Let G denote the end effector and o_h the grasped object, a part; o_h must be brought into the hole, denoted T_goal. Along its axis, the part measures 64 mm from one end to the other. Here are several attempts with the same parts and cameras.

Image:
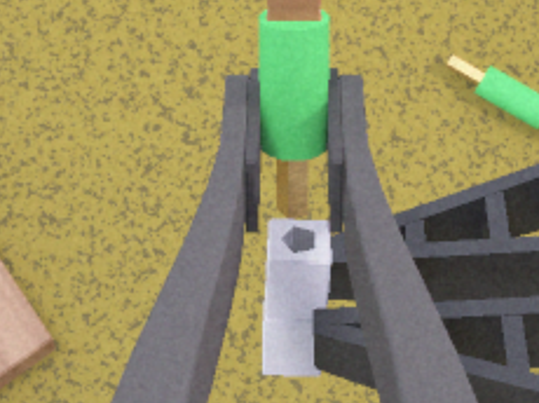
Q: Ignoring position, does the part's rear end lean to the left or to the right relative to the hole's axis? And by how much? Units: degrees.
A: Left, 3°
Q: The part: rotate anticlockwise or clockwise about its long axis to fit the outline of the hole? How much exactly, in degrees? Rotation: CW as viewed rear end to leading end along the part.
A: Anticlockwise, 1°
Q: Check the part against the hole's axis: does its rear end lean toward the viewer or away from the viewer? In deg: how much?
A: Away, 9°
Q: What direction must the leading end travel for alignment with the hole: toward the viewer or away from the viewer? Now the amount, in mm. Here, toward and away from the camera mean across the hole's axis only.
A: Away, 2 mm
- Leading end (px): (294, 210)
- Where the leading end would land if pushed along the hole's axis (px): (291, 249)
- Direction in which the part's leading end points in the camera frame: [0.00, 0.91, 0.40]

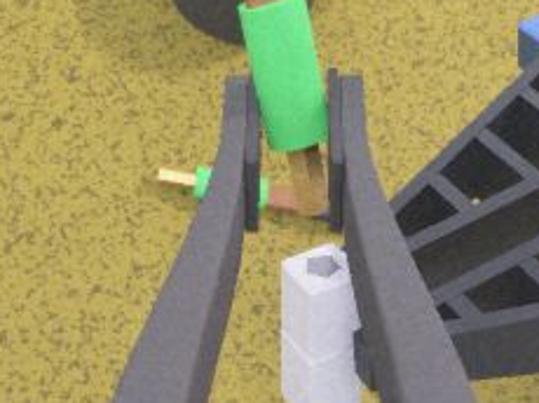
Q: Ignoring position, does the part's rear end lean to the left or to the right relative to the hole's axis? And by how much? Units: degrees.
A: Left, 11°
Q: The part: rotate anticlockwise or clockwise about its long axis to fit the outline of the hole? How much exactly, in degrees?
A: Anticlockwise, 2°
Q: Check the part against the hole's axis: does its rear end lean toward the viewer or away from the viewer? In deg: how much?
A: Away, 11°
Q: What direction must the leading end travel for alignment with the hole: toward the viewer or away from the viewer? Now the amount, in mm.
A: 0 mm
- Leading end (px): (314, 209)
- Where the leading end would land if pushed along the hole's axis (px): (314, 266)
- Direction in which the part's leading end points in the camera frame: [0.19, 0.96, 0.21]
